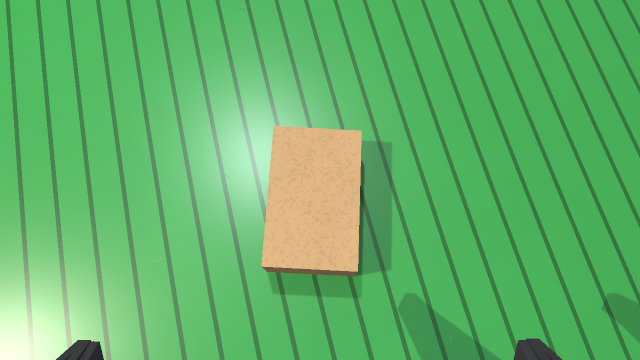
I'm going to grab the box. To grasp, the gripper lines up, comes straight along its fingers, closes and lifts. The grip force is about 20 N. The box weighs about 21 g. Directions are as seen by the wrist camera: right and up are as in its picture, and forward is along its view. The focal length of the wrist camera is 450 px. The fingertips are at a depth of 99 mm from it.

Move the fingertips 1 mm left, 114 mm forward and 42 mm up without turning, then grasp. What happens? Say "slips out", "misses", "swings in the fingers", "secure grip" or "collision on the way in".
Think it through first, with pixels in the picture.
Open fingertips: (218, 171) and (408, 172)
Their height above the table: 31 mm
Way in: clear.
Between the pads: nothing. They close 1 mm short of it.
Answer: misses
